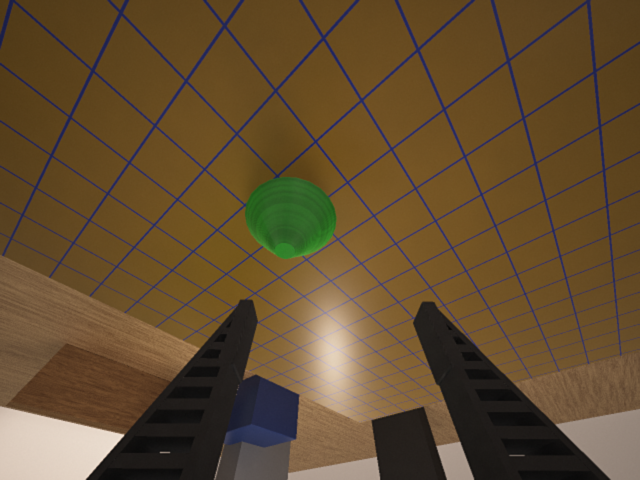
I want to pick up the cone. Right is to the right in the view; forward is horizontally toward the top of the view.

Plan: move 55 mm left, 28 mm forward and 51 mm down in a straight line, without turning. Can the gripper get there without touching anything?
Yes
